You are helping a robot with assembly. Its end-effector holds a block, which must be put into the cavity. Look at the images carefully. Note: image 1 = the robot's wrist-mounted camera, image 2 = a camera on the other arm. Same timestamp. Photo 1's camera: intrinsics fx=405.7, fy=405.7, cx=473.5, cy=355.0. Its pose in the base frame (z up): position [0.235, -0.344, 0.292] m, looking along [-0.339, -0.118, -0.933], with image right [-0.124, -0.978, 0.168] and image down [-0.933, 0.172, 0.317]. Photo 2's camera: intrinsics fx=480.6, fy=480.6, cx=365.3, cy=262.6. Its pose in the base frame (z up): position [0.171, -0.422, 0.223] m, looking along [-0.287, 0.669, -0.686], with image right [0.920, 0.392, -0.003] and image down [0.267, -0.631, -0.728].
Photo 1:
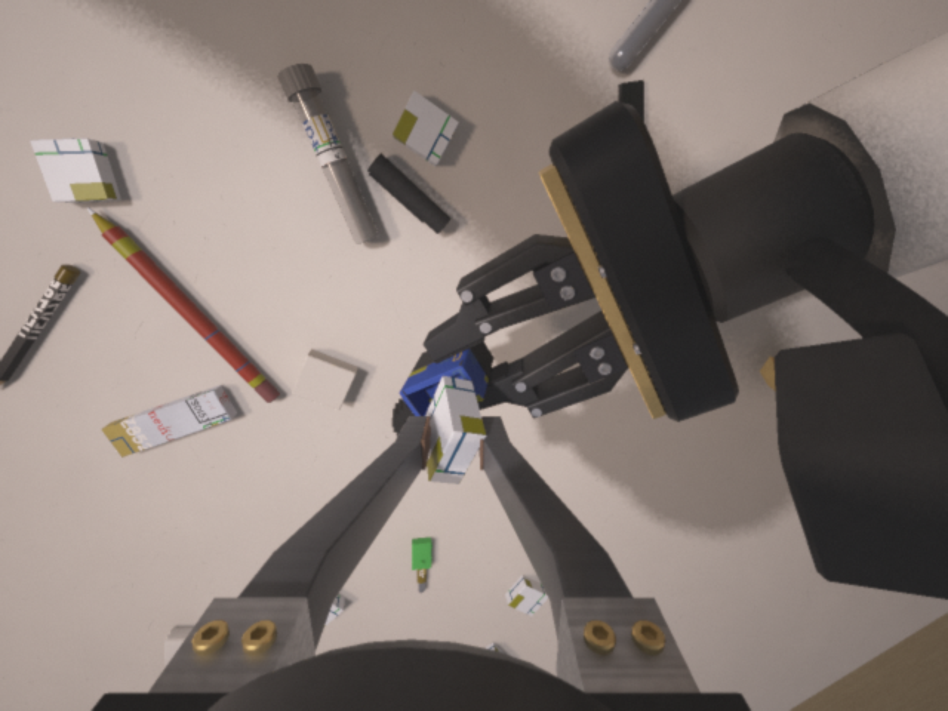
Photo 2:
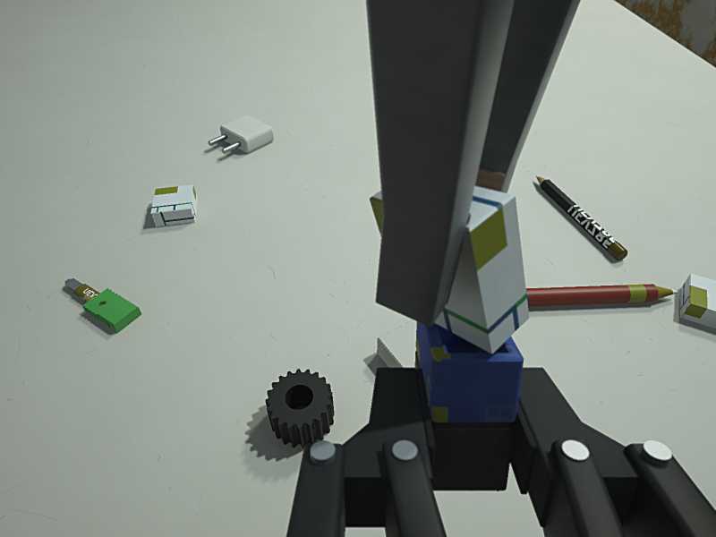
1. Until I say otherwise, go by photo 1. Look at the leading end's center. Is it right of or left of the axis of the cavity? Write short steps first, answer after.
Leading end at (446, 402), cavity at (440, 396)
Gap along the axis ≈ 3.9 mm
Pushed straight in, it lands at (448, 396)
Its miss has a component of 7.5 px right
Scale that way ≈ 2.39 px/mm
Offset = 7.5 / 2.39 = 3.1 mm
Final answer: Right
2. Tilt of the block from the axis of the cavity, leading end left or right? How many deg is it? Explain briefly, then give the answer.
Leading end at (446, 402)
20 mm back along its center line: (452, 438)
If it were straight, that would be at (433, 434)
The difference has a component of 19.7 px right
At about 2.71 px/mm, that's 19.7 / 2.71 = 7.3 mm
Its rear end leans asin(7.3 / 20) = 21° that way, so its leading end points left
Final answer: Left, 21 deg
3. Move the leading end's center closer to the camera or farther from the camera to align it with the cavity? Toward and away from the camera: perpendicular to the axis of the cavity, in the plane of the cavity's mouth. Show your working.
Photo 1: leading end at (446, 402), cavity at (440, 396)
Photo 2: leading end at (461, 312), cavity at (464, 321)
Let g be the gap along the axis, d the offset away from photo 1's camera, and s the offset to the right in photo 1
s ≈ 3.2 mm
In photo 1 it looks 1.2 mm out along the axis: 0.62 g + 0.78 d - 0.01 s = 1.2
In photo 2 it looks 1.9 mm out along the axis: 0.89 g + 0.28 d - 0.36 s = 1.9
Solving: g = 3.9 mm, d = -1.5 mm
Final answer: Farther
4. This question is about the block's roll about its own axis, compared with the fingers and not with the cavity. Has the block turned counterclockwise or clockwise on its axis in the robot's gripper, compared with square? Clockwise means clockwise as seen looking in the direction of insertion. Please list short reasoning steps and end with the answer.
Across its leading end, its midline runs from (433, 400) to (458, 404)
Square in the fingers, that would run from (432, 403) to (459, 400)
So it's rolled about 22° clockwise
Final answer: Clockwise
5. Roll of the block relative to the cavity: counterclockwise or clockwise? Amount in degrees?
Counterclockwise, 38 deg
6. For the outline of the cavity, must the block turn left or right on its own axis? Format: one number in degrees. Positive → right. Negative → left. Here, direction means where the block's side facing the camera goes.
+38
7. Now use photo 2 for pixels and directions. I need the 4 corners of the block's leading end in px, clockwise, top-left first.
(405, 306), (437, 279), (526, 320), (492, 353)
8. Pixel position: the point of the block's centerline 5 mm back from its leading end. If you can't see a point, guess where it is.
(458, 295)
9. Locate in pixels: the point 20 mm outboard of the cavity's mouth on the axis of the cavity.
(470, 238)
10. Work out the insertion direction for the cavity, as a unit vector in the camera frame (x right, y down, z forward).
[0.00, 0.94, 0.35]
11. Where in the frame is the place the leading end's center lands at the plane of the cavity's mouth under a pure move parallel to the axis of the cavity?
(460, 328)
